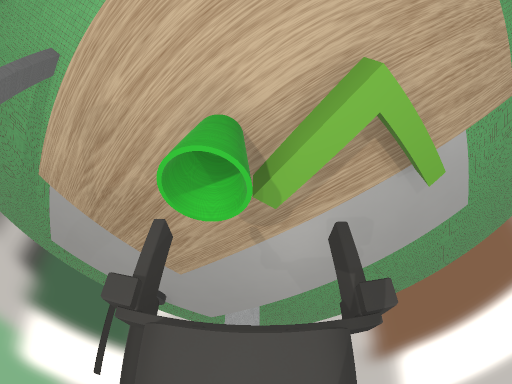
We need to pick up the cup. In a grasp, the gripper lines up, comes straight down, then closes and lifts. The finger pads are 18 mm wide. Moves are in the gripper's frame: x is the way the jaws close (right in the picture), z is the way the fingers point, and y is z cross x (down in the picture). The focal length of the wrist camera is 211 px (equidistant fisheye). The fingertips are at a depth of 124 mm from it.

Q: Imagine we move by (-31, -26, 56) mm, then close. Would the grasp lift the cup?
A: Yes.
